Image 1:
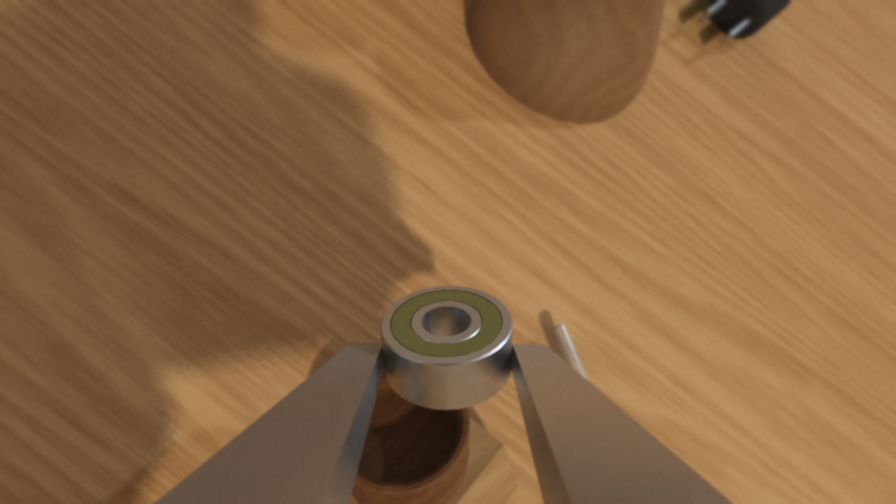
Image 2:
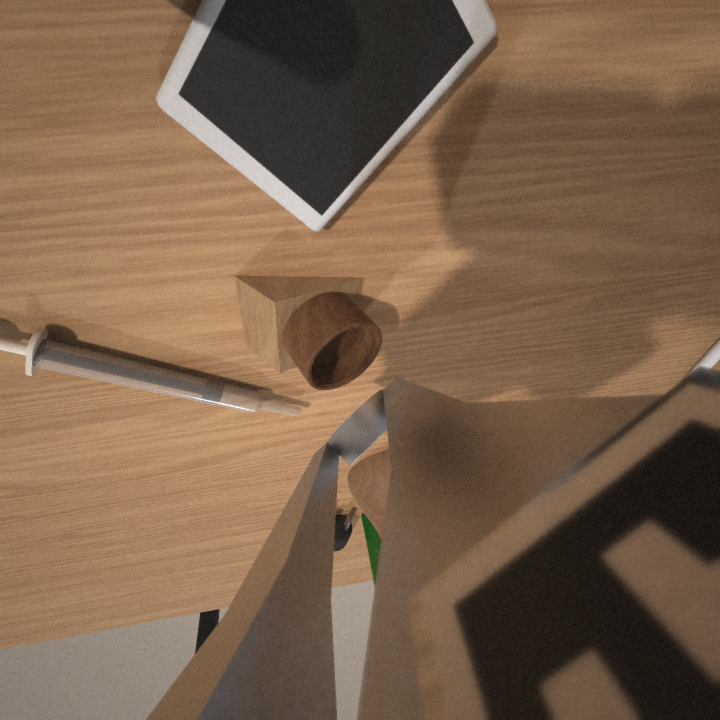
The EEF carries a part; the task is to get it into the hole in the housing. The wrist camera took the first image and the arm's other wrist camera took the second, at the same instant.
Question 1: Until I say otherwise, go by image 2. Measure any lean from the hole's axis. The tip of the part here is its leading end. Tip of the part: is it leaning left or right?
Left.
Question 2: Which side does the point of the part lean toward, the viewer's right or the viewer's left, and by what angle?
The viewer's left, 6°
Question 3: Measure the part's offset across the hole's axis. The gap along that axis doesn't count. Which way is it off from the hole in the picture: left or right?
Left
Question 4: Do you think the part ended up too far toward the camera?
No
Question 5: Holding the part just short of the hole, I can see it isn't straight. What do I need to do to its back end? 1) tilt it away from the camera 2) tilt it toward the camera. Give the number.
2
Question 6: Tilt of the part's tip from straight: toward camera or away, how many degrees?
Toward, 20°
